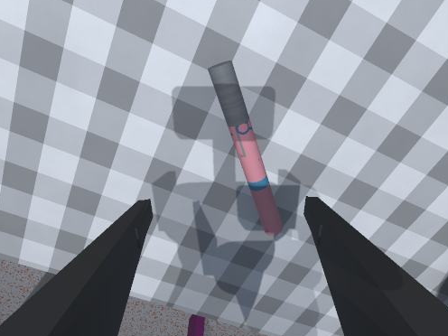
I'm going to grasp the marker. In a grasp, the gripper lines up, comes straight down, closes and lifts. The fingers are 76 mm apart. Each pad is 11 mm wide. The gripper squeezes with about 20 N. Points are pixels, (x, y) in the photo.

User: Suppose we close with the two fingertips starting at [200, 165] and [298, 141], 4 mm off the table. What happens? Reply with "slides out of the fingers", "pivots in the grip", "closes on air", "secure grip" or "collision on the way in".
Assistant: secure grip
